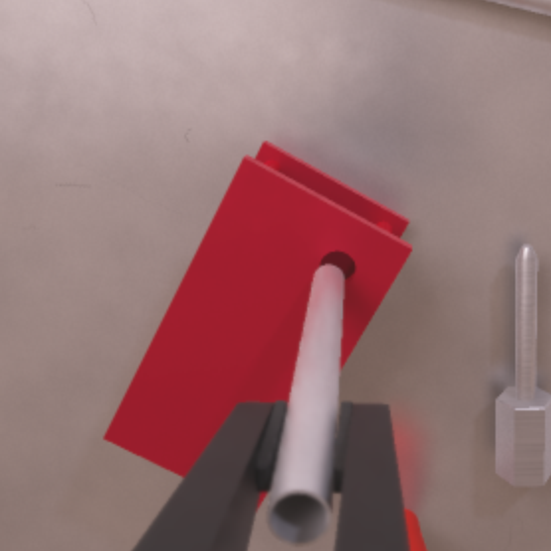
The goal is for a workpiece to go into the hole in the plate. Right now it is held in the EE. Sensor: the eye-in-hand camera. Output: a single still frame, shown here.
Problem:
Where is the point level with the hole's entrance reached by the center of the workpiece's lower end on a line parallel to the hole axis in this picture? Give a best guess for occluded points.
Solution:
(330, 274)

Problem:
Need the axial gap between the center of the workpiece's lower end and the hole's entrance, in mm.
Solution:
4

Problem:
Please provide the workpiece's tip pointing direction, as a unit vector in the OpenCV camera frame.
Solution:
[-0.01, -0.28, 0.96]

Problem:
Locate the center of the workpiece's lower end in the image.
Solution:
(328, 279)

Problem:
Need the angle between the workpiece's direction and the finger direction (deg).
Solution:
3

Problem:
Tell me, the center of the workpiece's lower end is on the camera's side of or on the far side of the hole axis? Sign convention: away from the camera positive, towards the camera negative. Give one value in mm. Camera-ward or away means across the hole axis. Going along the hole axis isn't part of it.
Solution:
2

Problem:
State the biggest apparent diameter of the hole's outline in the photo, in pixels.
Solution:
37

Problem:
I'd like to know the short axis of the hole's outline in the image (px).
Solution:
35

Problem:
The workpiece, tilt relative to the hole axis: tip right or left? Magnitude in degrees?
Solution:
2° left

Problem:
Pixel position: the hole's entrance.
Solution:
(337, 268)

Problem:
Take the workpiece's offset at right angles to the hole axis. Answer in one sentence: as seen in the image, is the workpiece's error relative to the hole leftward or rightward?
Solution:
Its error is leftward.

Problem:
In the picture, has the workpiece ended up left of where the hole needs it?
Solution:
Yes

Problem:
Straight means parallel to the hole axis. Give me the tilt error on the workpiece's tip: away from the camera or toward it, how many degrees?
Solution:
Away from the camera, 2°

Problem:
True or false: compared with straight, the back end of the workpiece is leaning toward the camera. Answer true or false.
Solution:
true

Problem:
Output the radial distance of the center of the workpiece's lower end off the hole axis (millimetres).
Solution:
2
